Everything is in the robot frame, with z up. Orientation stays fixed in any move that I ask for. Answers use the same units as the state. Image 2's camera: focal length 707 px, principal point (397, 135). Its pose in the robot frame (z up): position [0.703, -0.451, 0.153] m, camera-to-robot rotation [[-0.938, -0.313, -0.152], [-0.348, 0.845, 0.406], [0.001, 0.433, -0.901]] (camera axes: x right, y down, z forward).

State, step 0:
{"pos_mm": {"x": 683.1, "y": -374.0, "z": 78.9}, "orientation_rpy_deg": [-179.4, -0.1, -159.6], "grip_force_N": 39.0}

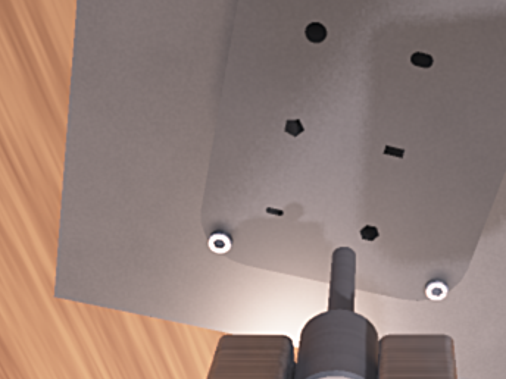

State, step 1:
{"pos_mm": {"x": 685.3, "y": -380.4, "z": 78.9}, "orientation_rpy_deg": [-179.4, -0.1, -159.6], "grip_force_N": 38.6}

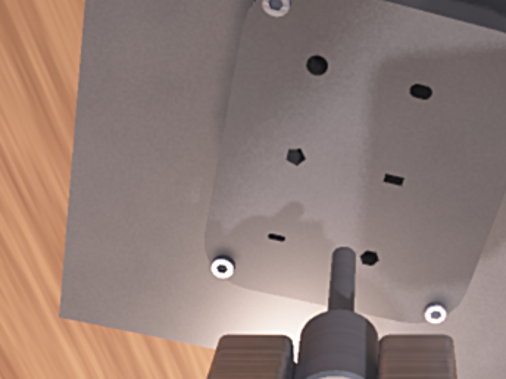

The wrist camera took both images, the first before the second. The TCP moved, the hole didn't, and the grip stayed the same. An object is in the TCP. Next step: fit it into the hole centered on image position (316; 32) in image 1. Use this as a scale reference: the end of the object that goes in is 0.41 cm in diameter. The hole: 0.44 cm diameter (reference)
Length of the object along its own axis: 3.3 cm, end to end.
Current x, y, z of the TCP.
{"x": 685.3, "y": -380.4, "z": 78.9}

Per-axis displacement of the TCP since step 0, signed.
{"x": 2.2, "y": -6.4, "z": 0.0}

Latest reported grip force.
38.6 N
